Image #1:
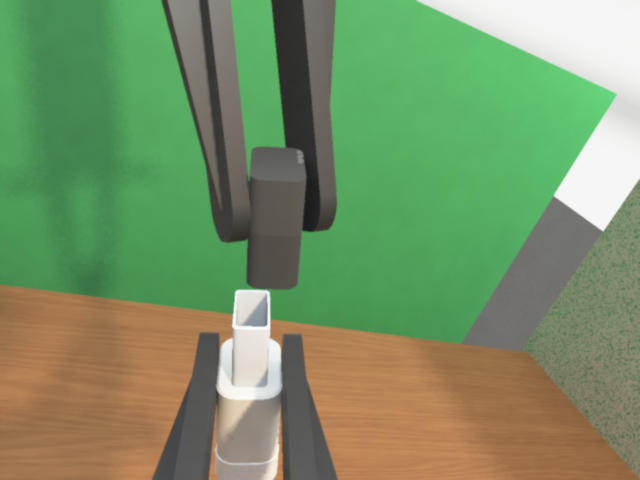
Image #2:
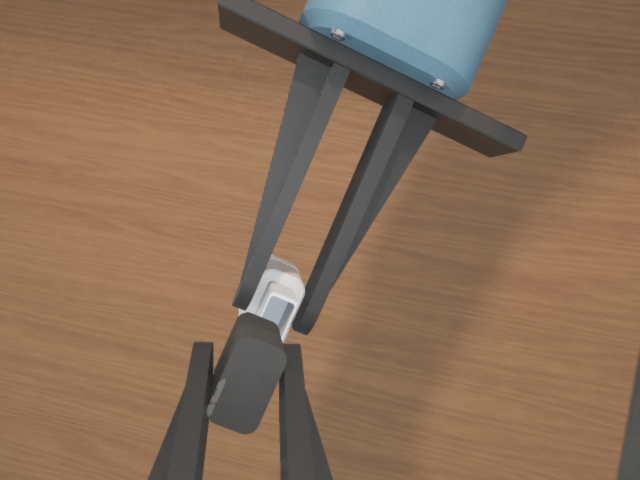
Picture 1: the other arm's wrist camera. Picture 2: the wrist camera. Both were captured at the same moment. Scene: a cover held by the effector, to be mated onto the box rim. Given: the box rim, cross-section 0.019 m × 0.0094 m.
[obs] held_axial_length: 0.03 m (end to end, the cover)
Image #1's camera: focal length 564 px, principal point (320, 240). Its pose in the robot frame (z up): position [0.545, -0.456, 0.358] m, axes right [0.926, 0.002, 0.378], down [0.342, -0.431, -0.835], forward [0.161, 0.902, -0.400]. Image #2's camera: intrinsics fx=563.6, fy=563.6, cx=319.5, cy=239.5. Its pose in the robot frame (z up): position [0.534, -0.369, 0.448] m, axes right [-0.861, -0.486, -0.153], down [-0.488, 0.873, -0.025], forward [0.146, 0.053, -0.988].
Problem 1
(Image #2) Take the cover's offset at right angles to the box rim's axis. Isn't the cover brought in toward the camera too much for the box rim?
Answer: No
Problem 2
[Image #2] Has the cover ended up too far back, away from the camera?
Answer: Yes
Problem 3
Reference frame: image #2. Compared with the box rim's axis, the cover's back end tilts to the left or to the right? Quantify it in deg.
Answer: right, 1°
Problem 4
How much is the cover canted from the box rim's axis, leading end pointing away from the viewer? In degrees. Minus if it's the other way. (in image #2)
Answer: 3
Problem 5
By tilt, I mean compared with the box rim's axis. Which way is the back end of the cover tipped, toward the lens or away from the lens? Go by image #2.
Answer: Toward the lens
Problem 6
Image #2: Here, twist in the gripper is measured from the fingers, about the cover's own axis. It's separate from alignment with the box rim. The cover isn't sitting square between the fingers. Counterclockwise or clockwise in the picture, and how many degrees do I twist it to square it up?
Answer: Counterclockwise, 21°
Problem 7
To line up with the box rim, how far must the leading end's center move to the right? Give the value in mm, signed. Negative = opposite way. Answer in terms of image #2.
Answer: 8.2
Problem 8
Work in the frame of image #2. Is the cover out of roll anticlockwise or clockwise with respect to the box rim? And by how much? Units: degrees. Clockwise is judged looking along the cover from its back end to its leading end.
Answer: 0°
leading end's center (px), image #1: (272, 266)
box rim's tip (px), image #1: (252, 308)
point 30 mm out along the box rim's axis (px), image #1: (255, 203)
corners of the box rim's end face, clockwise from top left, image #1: (235, 289), (269, 290), (270, 329), (232, 329)
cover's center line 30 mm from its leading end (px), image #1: (277, 163)
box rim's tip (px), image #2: (273, 324)
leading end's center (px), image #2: (246, 352)
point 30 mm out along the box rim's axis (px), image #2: (276, 355)
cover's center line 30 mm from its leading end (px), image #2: (246, 385)
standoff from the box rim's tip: 8.0 mm
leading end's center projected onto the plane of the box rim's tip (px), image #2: (246, 344)
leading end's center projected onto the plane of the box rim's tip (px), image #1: (270, 291)
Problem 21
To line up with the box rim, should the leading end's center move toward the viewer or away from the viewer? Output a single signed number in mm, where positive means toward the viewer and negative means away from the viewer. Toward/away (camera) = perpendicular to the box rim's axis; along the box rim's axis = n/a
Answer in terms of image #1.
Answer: 9.0
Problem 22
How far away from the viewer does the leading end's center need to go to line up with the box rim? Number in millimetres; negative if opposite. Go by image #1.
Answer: -9.0
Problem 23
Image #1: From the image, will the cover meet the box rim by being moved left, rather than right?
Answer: Yes
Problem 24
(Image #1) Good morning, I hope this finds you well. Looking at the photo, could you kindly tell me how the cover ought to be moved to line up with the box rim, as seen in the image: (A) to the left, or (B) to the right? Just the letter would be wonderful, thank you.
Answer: A
